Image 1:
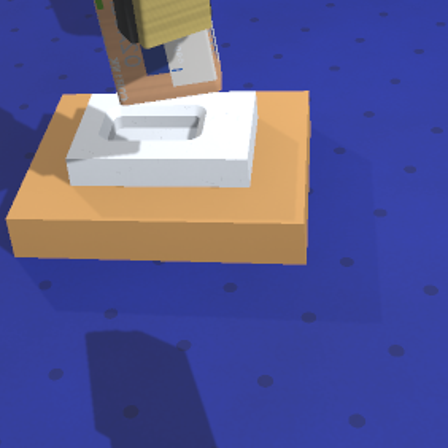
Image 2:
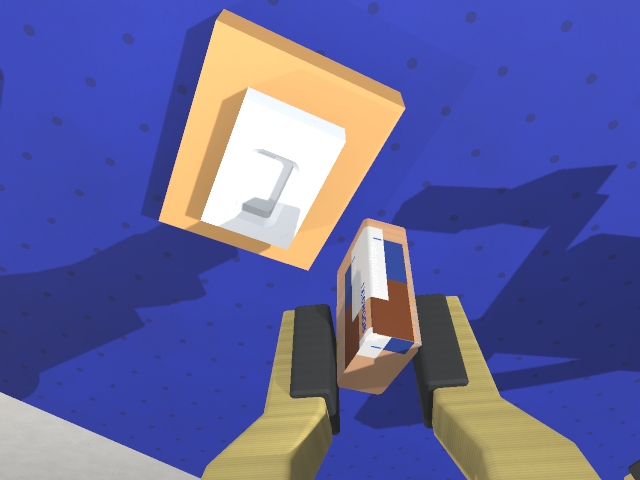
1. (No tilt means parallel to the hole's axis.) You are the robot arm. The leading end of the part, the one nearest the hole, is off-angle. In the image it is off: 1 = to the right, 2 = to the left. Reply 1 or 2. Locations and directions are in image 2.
1

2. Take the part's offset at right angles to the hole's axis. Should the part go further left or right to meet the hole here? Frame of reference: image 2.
left

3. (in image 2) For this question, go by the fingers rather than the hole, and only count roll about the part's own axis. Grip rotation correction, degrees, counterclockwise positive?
+25°

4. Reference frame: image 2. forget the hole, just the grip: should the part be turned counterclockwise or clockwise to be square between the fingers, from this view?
counterclockwise

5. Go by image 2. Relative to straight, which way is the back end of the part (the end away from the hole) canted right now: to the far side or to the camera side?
Far side

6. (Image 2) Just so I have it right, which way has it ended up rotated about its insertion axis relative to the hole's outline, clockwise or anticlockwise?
Anticlockwise
